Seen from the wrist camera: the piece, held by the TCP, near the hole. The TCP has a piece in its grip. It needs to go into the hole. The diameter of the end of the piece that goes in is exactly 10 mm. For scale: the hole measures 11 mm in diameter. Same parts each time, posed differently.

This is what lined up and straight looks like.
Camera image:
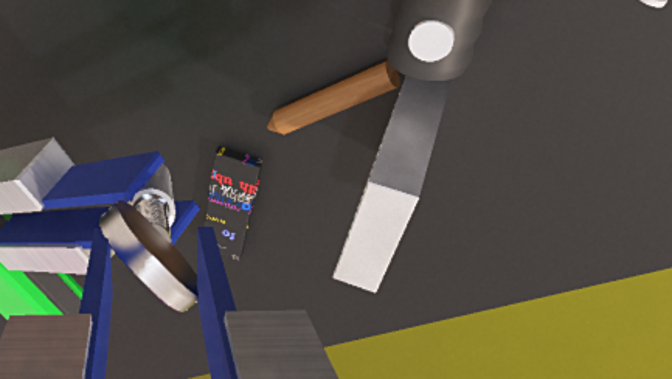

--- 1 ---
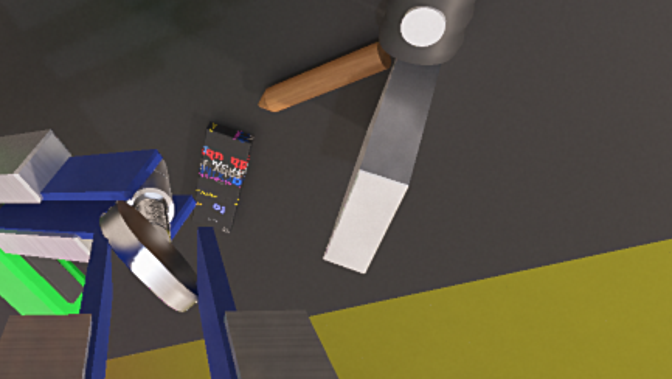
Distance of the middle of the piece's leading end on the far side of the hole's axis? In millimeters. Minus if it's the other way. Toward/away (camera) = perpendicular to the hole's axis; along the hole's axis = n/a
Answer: -1

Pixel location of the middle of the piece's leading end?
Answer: (150, 214)

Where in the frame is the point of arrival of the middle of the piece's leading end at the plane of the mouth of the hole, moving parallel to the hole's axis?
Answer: (150, 205)

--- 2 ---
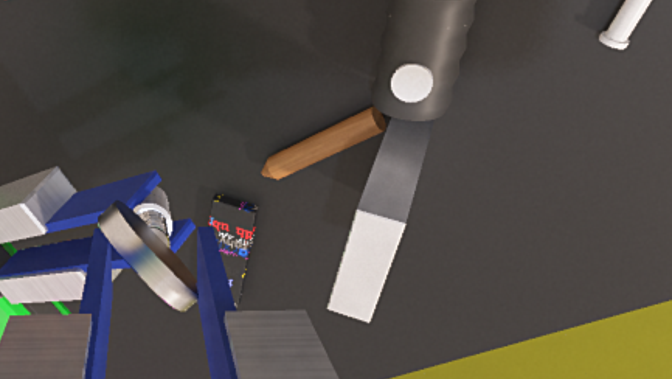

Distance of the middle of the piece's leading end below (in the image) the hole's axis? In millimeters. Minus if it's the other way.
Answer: -2

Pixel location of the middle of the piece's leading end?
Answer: (150, 226)

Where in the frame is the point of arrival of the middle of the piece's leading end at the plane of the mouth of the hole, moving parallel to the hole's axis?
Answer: (150, 218)

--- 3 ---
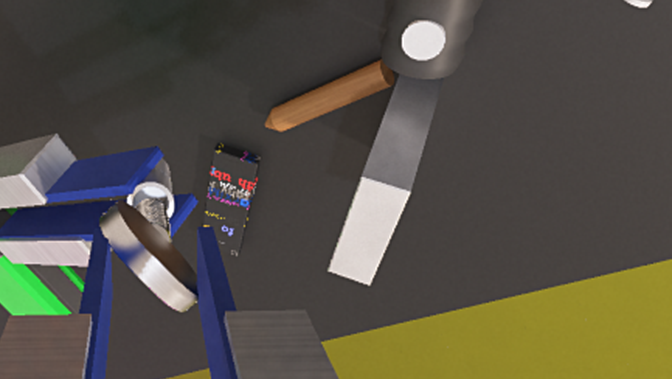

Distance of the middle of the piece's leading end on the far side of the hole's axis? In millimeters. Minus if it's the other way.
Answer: 0

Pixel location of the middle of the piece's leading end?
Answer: (150, 214)

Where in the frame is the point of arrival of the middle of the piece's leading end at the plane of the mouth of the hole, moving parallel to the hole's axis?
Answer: (150, 203)
